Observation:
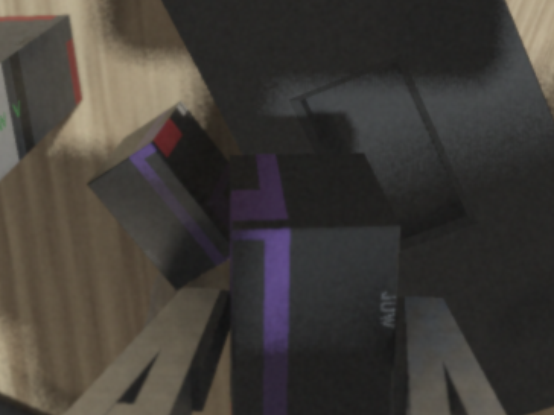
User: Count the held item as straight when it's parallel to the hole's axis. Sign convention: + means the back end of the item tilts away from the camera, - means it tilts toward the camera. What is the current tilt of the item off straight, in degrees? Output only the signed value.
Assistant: -7.7
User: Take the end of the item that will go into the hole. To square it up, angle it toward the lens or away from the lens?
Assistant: Toward the lens
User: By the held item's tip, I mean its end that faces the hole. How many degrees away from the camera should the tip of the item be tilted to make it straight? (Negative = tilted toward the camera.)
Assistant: -7.7°
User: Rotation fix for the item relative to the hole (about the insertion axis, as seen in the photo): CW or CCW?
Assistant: CCW
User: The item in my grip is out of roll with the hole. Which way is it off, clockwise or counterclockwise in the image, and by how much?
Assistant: Clockwise, by 26.4°.
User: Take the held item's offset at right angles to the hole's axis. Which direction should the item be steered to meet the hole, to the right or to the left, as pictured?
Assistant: It should be steered to the right.
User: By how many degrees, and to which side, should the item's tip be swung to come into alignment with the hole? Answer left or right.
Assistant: 11.3 degrees, right
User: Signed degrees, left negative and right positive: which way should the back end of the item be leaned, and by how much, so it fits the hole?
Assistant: -11.3°
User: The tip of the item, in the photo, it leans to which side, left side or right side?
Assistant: left
